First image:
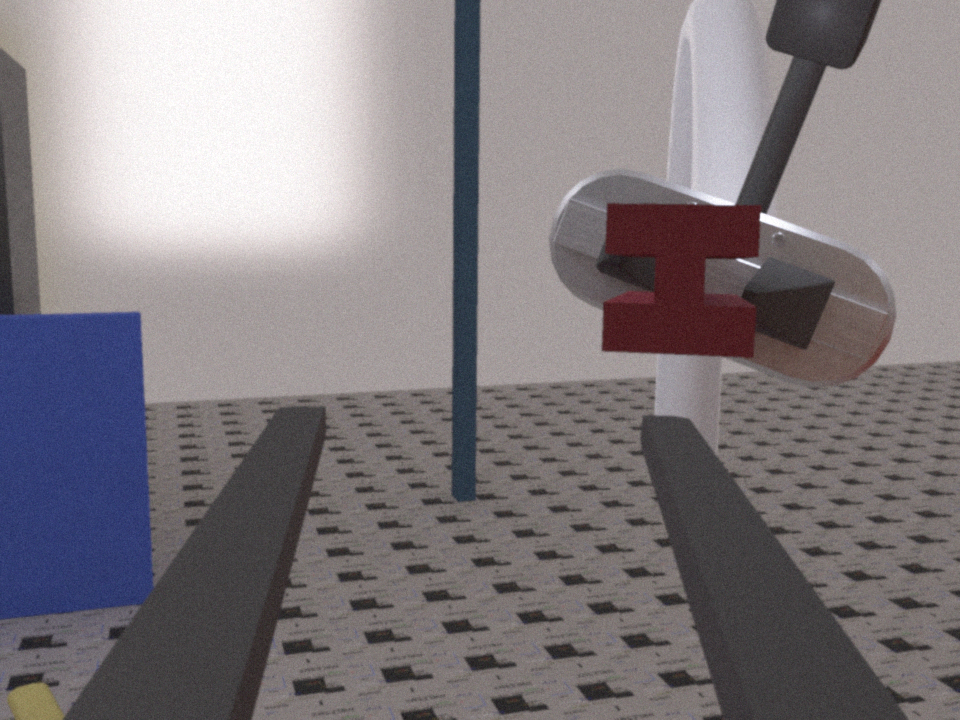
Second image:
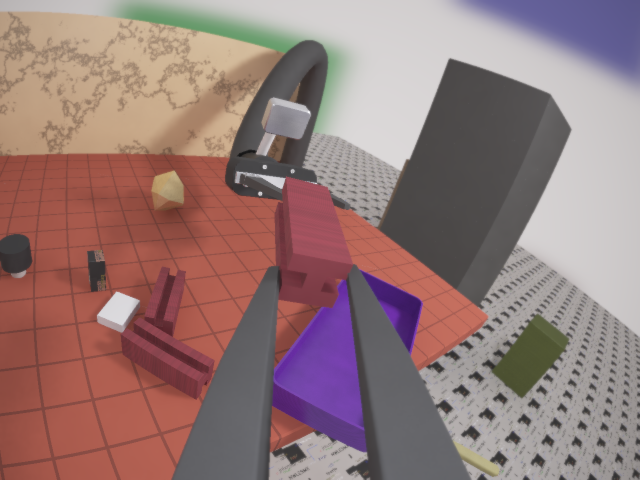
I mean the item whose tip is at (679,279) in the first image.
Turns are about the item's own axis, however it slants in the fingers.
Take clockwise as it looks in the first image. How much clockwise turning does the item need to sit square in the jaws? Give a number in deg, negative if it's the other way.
19

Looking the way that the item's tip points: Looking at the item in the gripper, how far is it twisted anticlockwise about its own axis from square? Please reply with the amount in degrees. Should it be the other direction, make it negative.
-19

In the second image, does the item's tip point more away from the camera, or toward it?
Away
